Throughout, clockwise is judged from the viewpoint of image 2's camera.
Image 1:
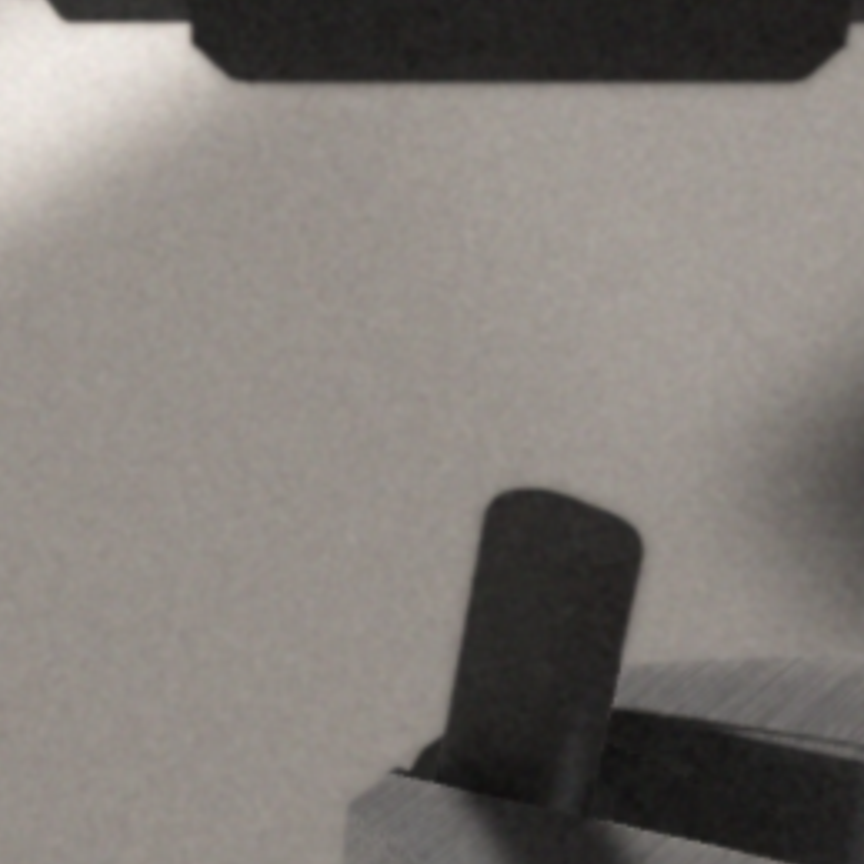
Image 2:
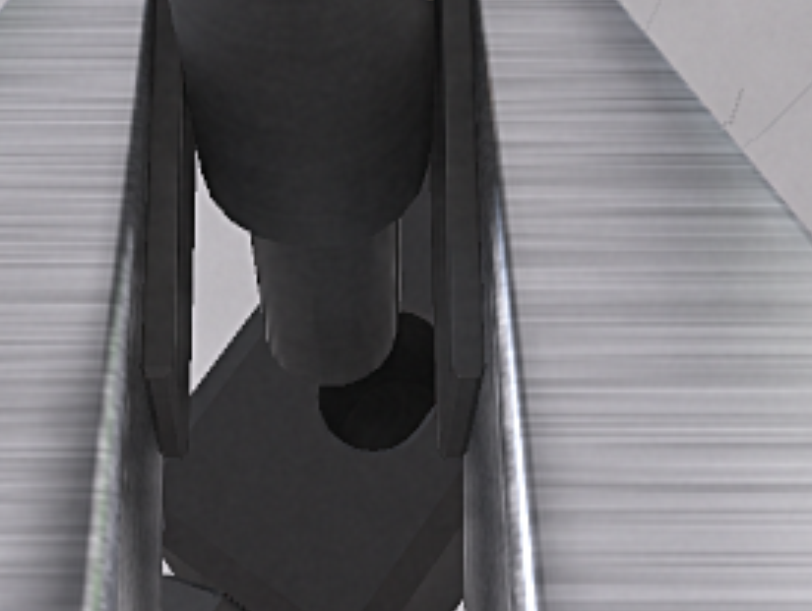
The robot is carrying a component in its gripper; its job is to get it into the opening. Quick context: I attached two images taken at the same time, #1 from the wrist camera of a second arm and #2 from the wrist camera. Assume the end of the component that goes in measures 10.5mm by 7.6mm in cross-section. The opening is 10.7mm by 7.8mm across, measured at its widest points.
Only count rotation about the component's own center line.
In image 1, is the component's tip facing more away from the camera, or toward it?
Toward
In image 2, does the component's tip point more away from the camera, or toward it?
Away
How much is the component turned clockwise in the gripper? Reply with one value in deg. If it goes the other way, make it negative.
+8
